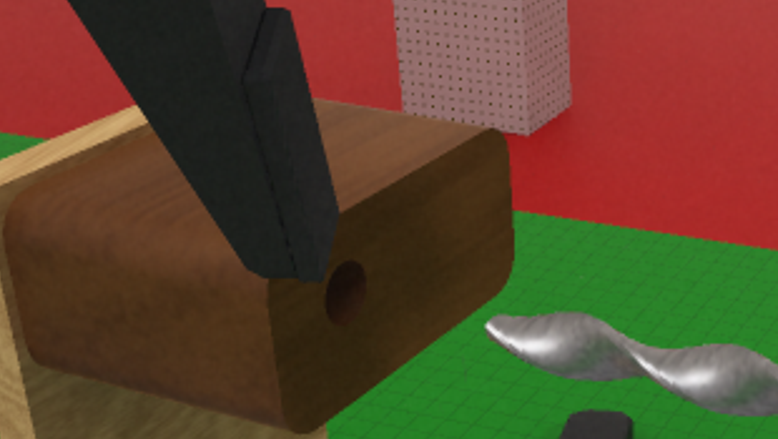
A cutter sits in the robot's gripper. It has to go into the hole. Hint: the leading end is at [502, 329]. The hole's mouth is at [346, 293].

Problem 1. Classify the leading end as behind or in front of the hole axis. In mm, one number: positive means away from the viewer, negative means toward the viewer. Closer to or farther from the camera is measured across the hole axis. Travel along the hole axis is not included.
-4

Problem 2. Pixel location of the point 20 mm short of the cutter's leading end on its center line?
[650, 362]

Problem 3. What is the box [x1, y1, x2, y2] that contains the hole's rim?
[325, 260, 366, 326]

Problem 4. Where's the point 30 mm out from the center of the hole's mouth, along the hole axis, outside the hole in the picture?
[550, 337]

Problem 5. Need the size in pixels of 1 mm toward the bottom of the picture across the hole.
7.8

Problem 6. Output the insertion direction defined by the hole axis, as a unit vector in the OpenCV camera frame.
[-0.92, -0.19, 0.36]

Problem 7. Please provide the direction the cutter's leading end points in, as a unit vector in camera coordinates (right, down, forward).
[-0.92, -0.19, 0.36]

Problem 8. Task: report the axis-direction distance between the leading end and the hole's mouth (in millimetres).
25

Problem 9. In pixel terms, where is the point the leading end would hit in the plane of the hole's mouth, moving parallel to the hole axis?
[329, 291]

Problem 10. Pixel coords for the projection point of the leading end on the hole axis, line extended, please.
[516, 330]
